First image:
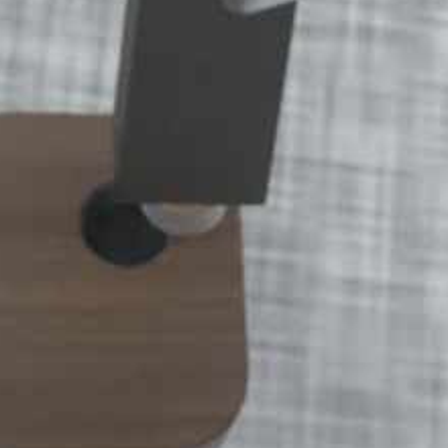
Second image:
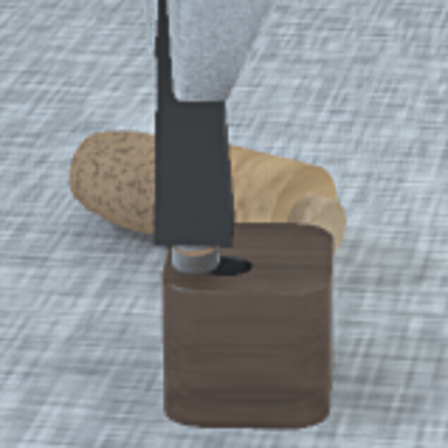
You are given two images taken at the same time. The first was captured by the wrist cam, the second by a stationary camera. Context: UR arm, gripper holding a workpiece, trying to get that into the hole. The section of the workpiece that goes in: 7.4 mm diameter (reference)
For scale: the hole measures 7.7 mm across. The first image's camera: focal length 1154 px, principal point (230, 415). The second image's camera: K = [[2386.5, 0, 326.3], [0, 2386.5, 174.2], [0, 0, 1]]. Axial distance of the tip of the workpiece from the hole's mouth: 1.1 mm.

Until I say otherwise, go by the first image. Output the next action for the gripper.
Swing the workpiece's upper end 10 degrees towards the camera, pivoting on its tip. Shift the workpiece 4 mm left and 2 mm towards the camera. Then guide it straight in.
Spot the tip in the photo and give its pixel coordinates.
(183, 200)
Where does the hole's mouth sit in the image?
(127, 223)
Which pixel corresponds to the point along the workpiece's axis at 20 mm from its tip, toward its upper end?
(205, 37)
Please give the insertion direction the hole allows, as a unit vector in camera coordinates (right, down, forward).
[-0.12, 0.24, 0.96]
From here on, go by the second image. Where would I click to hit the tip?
(195, 262)
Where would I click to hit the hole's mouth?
(226, 266)
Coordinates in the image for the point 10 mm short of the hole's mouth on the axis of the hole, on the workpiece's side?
(226, 207)
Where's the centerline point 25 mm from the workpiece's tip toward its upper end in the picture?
(191, 123)
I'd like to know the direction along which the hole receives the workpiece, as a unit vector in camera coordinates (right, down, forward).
[-0.01, 0.94, 0.34]
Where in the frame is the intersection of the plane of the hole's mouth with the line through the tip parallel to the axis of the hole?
(195, 269)
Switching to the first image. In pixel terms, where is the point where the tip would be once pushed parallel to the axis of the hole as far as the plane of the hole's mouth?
(181, 206)
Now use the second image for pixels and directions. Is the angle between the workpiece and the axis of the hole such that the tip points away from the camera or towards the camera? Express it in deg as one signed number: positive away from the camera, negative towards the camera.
10
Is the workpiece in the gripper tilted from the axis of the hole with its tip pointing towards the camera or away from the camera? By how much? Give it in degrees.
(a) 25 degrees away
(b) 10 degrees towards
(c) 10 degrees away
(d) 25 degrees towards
c
